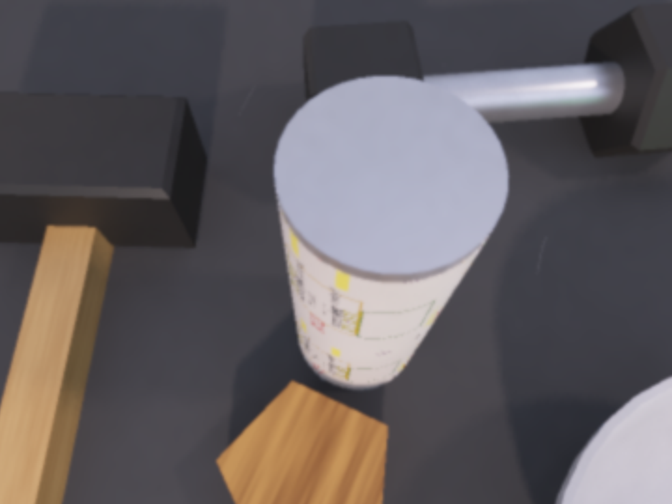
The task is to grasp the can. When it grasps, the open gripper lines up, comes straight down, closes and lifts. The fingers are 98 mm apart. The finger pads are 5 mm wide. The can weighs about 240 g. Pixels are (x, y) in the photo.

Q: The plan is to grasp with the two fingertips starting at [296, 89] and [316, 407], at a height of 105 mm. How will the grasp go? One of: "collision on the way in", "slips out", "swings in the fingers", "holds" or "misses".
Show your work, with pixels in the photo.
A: Way in: clear.
The fingers overlap it by 29 mm from their tips.
They meet a corner or a slope.
That's too steep for friction to hold.
Answer: slips out
